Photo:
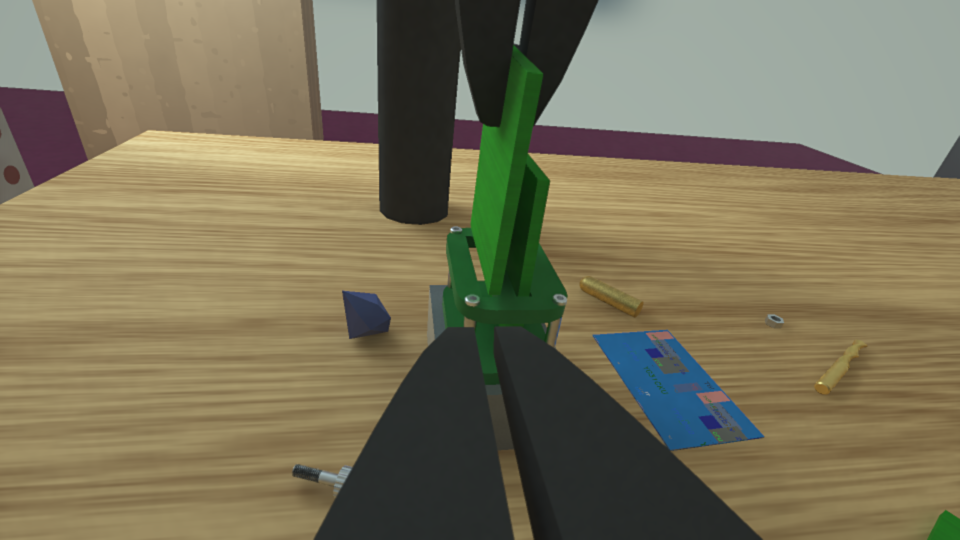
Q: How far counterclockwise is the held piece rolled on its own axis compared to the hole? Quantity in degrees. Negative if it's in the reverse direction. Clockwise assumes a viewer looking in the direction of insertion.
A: 0.9

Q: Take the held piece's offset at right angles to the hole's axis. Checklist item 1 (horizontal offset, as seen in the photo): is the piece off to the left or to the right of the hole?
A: Right

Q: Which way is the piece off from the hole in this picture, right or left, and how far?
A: Right, 1.2 mm

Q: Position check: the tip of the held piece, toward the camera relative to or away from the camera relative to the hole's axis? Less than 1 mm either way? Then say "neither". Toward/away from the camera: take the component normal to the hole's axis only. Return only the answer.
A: Toward

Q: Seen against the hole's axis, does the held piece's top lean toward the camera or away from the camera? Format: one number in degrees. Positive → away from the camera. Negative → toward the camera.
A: -5.9

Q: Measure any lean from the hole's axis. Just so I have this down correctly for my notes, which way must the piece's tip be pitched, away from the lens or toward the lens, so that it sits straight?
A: Toward
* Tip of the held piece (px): (483, 256)
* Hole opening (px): (480, 263)
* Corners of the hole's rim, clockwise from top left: (465, 236), (478, 236), (498, 296), (481, 296)
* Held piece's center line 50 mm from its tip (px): (501, 142)
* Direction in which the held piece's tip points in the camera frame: [-0.12, 0.80, 0.59]
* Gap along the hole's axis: 6.2 mm
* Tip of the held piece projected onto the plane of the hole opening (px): (482, 269)
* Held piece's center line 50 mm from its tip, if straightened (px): (497, 138)
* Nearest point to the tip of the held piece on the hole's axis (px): (481, 250)
